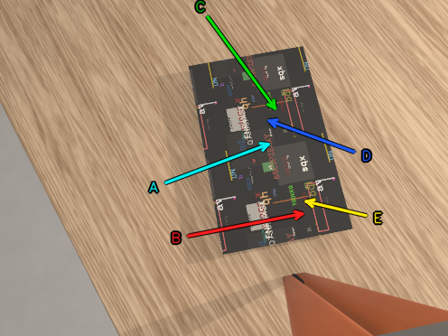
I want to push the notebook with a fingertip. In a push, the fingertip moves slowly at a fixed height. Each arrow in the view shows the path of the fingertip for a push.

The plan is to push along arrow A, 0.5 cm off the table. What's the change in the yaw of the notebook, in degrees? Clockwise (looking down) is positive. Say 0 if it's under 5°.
0
